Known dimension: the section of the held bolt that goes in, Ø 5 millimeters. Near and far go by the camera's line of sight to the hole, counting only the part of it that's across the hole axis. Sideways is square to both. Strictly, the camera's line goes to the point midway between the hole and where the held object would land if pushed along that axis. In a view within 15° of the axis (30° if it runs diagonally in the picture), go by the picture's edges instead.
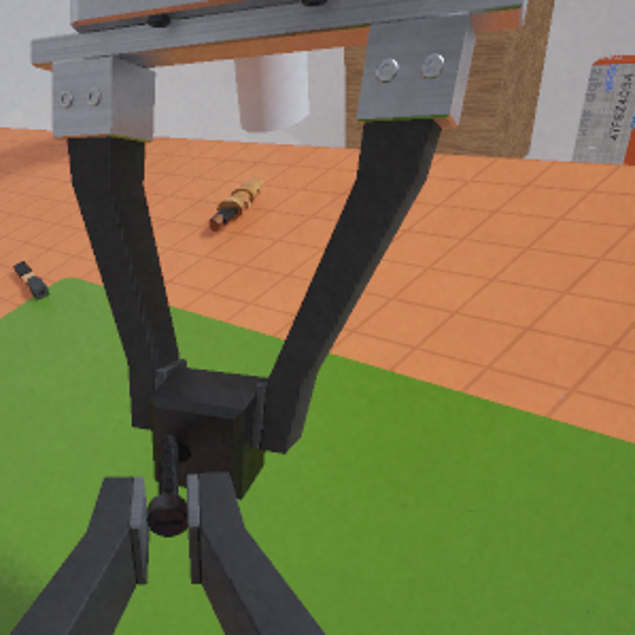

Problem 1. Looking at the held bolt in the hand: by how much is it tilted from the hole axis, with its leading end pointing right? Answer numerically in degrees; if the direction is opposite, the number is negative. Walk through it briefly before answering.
Leading end at (169, 442)
30 mm back along its center line: (168, 515)
If it were straight, that would be at (116, 504)
The difference has a component of 46.3 px right
At about 4.33 px/mm, that's 46.3 / 4.33 = 10.7 mm
Its back end leans asin(10.7 / 30) = 21° that way, so its leading end points left
Answer: -21

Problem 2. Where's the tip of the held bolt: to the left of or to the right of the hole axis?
left

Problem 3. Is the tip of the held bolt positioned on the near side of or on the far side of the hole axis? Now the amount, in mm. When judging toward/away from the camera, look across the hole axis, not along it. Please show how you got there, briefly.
Leading end at (169, 442), hole at (179, 452)
Gap along the axis ≈ 2.1 mm
Pushed straight in, it lands at (172, 439)
Its miss has a component of 5.5 px to the near side
Scale that way ≈ 2.95 px/mm
Offset = 5.5 / 2.95 = 1.9 mm
Answer: 1.9 mm to the near side

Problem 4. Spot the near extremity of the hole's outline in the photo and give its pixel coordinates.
(185, 445)

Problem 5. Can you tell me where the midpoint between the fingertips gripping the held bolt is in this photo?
(167, 504)

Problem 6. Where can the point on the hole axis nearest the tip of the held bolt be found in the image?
(176, 456)
